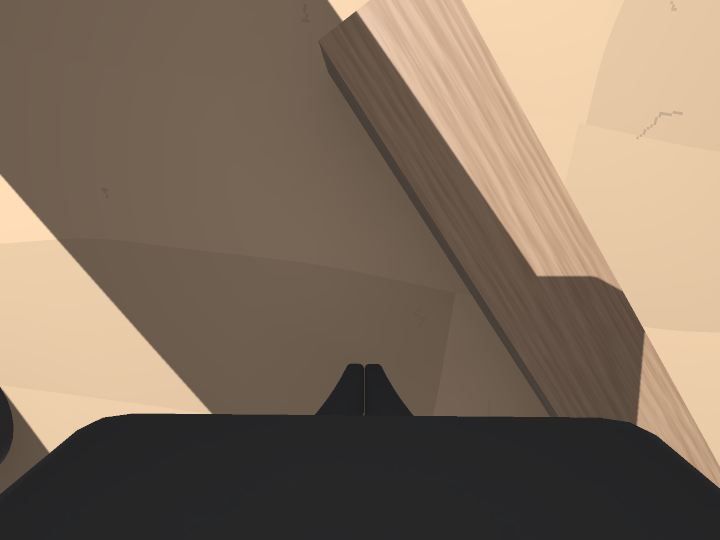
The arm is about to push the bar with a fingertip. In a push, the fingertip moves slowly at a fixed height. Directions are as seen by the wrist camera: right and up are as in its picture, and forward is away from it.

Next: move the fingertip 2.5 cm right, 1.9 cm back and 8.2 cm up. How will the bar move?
It slides, and turns clockwise by about 20° (seen from above).
